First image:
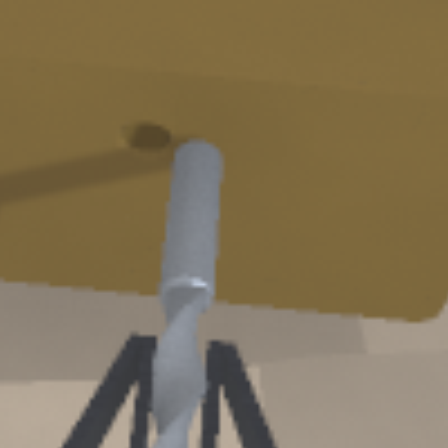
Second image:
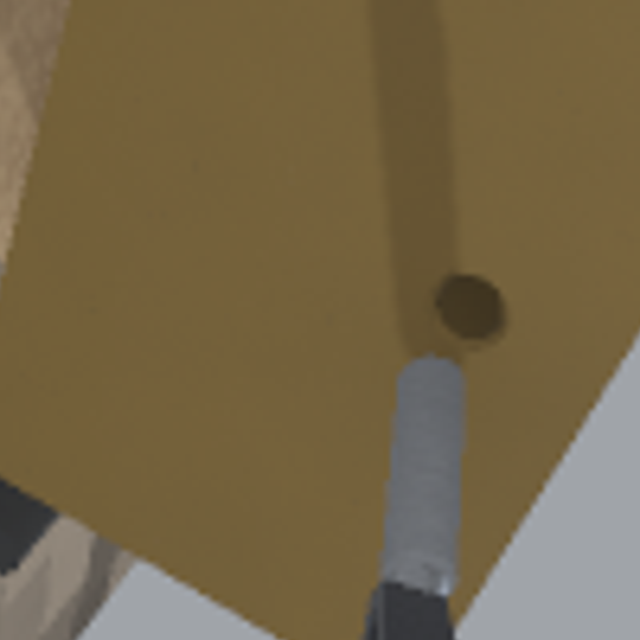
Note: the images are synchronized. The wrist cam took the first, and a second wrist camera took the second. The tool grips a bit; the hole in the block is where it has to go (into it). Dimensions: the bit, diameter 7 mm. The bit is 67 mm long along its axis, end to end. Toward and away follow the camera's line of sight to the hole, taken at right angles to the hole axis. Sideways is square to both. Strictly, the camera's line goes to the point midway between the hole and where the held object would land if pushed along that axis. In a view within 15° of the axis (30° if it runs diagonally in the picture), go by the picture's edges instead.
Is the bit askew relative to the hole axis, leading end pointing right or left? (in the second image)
Left

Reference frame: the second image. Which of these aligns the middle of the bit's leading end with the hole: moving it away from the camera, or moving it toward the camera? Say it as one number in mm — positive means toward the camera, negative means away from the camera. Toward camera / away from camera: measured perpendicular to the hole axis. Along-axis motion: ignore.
7.9

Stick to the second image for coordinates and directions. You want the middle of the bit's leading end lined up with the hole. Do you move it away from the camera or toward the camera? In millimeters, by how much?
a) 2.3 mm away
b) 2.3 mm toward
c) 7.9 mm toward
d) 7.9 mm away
c

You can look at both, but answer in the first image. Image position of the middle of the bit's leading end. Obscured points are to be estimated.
[198, 157]

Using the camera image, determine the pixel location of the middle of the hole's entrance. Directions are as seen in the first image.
[145, 140]

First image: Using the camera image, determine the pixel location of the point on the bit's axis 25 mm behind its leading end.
[188, 272]

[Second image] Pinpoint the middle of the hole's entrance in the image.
[467, 311]

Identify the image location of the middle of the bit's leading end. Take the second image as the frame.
[431, 379]

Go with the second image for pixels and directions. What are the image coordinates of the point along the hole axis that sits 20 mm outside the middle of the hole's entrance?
[401, 404]

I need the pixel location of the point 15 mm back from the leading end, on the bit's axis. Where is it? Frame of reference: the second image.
[425, 474]

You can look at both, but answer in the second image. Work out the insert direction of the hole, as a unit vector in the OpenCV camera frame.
[0.35, -0.56, 0.75]

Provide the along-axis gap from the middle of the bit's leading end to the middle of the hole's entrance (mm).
2.1

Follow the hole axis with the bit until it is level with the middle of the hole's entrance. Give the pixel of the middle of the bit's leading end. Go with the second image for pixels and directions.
[438, 370]

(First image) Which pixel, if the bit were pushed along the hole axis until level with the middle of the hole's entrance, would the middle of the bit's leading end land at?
[199, 145]
